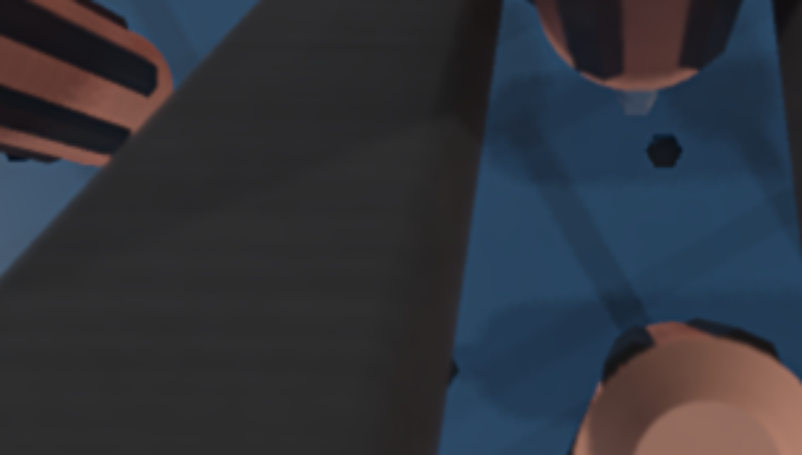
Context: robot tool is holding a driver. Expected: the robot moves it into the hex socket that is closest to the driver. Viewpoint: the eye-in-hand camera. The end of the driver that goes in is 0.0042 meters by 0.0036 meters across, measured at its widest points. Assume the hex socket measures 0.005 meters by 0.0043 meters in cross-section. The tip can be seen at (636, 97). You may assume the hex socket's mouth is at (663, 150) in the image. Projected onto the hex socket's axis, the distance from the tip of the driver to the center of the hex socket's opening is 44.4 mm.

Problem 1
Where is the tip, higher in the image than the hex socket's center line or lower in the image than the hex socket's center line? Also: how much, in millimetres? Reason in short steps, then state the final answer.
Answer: Tip at (636, 97), hex socket at (663, 150)
Gap along the axis ≈ 44.4 mm
Pushed straight in, it lands at (635, 142)
Its miss has a component of 8.2 px up in the image
Scale that way ≈ 7.53 px/mm
Offset = 8.2 / 7.53 = 1.1 mm
=> 1.1 mm higher
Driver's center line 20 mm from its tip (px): (636, 67)
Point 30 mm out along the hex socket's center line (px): (669, 124)
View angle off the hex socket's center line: 6°
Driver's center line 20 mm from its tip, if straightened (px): (636, 67)
